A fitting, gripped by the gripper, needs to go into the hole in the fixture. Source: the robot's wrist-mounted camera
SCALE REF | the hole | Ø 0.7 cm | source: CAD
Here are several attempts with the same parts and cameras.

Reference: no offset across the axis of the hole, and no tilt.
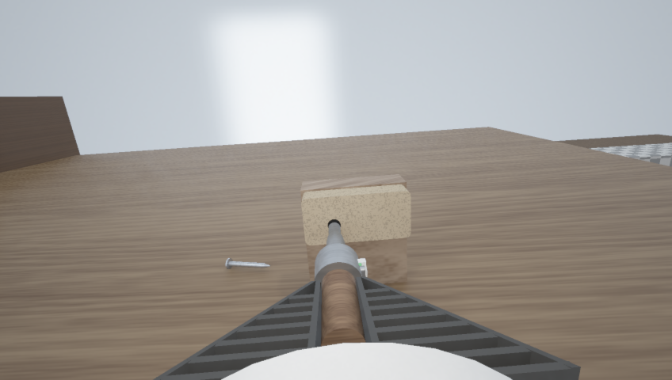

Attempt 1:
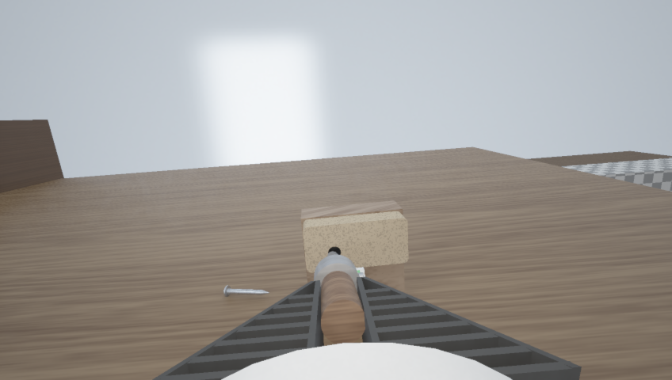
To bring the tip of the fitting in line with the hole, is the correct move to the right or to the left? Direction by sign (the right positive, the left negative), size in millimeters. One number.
+1.4
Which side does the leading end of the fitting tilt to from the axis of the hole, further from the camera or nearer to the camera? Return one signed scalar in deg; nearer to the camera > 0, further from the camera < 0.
-13
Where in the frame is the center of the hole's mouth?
(334, 252)

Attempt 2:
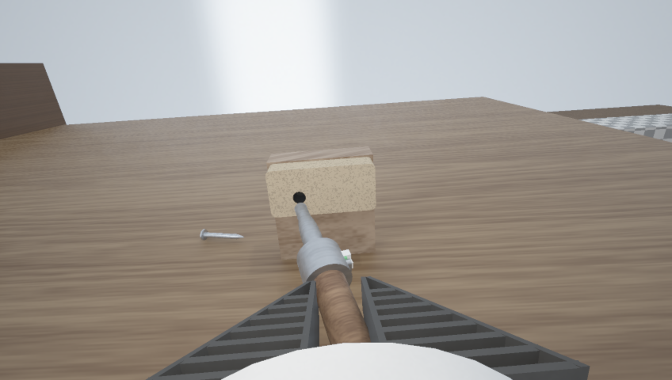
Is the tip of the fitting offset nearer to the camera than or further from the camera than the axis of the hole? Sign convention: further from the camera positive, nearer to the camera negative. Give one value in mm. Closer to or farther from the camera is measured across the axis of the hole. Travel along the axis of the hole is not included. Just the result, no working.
-0.4
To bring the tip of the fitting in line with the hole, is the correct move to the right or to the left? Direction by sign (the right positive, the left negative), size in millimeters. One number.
-1.4
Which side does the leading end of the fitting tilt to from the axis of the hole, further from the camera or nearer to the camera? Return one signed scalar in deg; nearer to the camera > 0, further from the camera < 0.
+5
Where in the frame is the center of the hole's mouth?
(299, 197)

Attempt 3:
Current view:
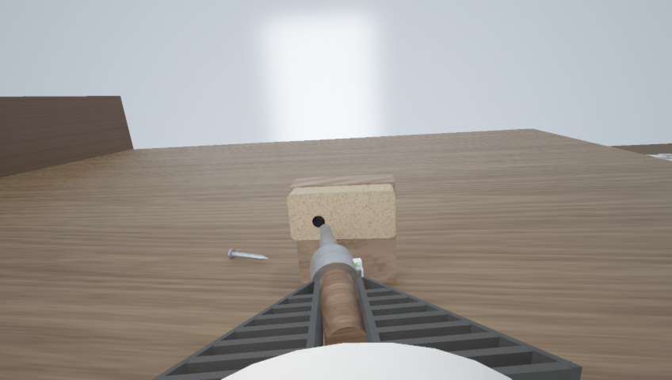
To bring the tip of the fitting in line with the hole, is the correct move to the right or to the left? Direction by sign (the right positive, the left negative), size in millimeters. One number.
-4.6
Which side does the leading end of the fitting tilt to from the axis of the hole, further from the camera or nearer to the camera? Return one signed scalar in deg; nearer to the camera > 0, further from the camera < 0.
-4
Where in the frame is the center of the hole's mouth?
(318, 221)

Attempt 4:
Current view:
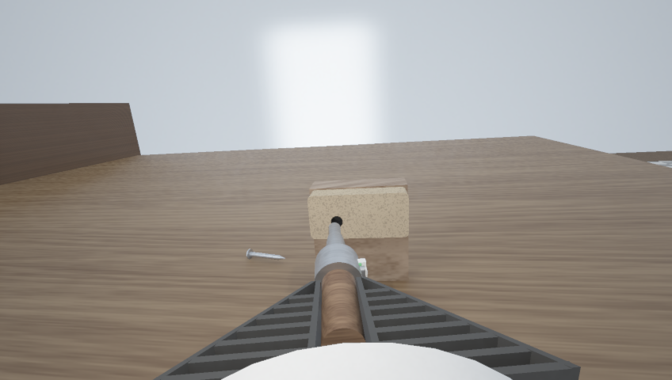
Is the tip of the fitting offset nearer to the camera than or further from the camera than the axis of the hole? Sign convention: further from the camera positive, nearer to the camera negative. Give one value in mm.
-3.7
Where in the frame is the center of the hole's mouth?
(336, 221)

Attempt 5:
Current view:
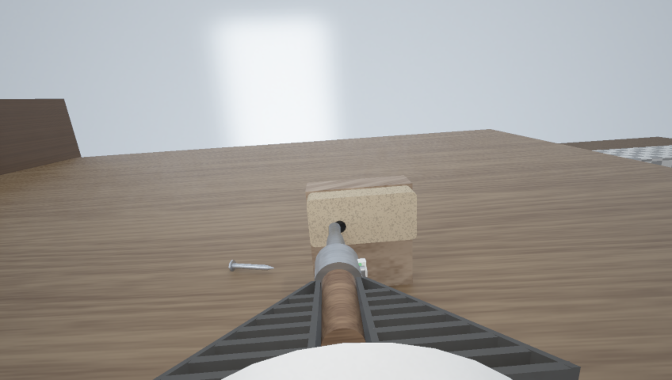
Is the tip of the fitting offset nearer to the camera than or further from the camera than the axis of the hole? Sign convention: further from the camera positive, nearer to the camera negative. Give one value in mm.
-0.3
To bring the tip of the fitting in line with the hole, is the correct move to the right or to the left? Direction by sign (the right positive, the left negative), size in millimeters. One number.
+2.7
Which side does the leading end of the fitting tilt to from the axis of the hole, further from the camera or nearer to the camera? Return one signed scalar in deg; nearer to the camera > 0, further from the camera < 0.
0
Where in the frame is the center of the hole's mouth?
(339, 226)

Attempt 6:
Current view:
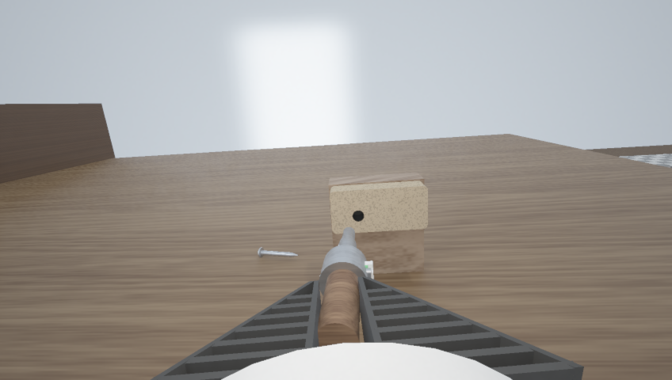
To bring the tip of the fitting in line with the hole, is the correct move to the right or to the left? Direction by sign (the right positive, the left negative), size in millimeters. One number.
+5.9
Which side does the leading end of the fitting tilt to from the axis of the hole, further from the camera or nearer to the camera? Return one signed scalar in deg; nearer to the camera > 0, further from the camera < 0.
-2
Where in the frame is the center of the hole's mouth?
(358, 216)

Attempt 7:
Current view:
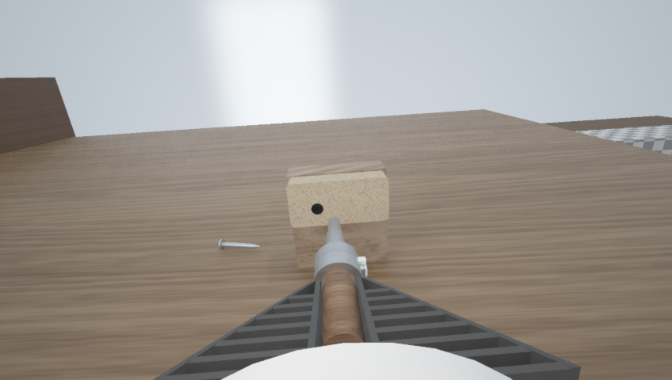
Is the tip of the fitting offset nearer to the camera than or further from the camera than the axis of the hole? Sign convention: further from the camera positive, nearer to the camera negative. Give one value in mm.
-0.1
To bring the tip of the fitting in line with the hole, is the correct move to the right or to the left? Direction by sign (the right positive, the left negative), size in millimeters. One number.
-8.7
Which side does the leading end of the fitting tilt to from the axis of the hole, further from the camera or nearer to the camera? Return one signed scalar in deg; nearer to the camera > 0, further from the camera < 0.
0
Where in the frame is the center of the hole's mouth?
(317, 209)
